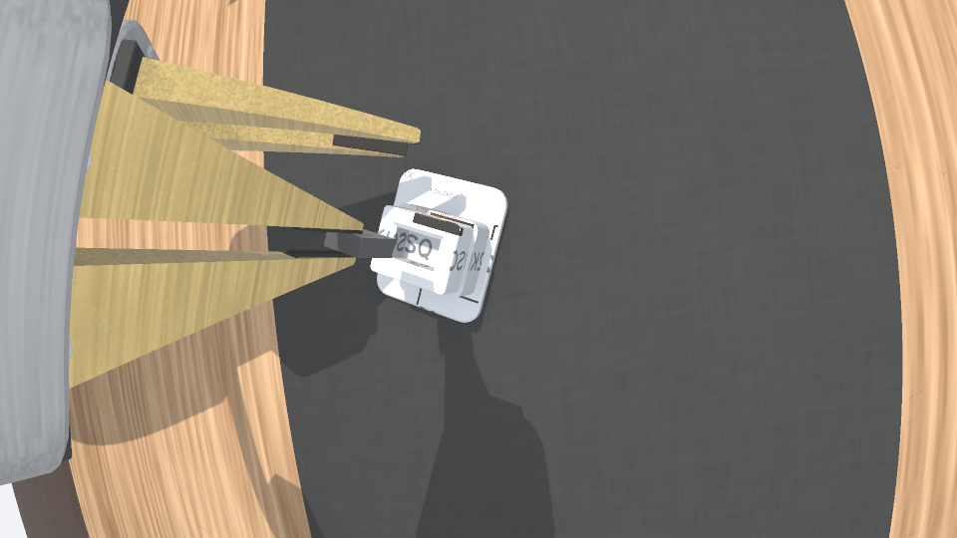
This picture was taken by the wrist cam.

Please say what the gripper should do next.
It's lined up and straight, so slide it straight in.

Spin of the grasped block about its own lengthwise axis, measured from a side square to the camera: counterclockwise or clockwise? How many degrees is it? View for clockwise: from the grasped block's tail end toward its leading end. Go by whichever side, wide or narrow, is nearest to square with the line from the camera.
Clockwise, 13°
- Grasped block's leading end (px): (377,243)
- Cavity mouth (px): (412,248)
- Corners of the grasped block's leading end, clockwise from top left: (363,228), (396,239), (391,257), (359,246)
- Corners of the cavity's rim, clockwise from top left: (395,226), (439,239), (431,271), (387,257)
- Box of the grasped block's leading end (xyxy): [359, 228, 396, 257]
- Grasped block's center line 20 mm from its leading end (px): (345,242)
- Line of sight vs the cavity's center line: 30°
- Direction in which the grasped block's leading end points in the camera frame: [0.37, 0.00, 0.93]
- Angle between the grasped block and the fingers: 0°
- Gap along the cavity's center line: 26 mm
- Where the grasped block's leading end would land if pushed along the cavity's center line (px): (411,244)
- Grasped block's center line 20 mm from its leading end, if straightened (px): (345,242)
